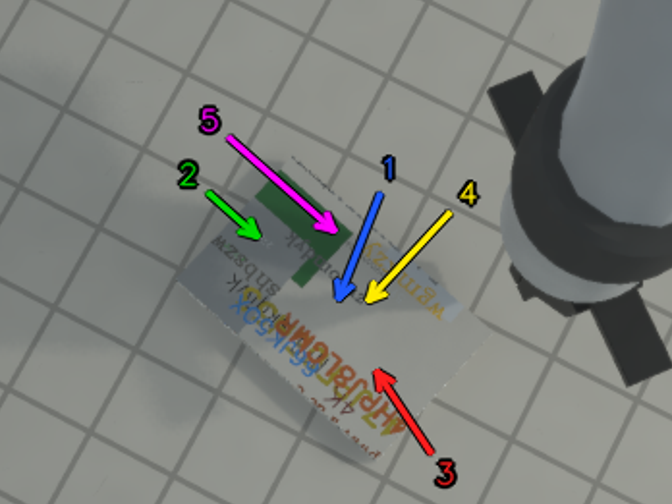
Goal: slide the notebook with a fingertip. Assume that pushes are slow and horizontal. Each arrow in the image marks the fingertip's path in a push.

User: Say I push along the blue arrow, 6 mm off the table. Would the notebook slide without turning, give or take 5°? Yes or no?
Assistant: Yes
